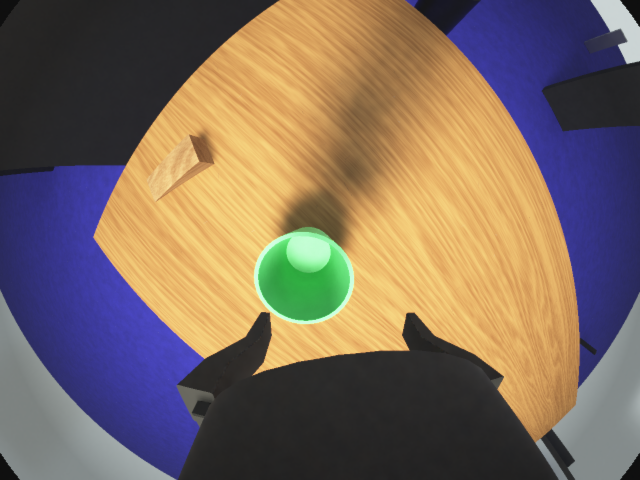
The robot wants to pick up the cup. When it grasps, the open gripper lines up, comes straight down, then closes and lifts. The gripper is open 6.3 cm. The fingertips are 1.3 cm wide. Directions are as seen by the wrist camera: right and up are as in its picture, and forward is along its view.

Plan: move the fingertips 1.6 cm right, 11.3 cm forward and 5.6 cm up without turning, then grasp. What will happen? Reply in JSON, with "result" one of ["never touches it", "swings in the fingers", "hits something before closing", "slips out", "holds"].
{"result": "hits something before closing"}

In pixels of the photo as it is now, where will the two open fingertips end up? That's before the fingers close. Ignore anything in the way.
(312, 221) and (380, 223)

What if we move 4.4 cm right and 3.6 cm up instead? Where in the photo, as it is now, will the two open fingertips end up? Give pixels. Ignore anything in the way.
(368, 248) and (482, 249)

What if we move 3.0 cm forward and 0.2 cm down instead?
(281, 311) and (387, 311)

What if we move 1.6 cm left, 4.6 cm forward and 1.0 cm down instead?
(261, 314) and (356, 317)

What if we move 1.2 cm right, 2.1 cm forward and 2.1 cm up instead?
(300, 274) and (414, 275)

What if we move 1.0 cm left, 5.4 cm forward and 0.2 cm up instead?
(272, 294) and (364, 296)

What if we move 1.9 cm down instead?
(273, 359) and (400, 358)

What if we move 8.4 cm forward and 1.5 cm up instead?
(291, 270) and (369, 271)

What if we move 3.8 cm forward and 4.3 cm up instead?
(282, 233) and (385, 236)
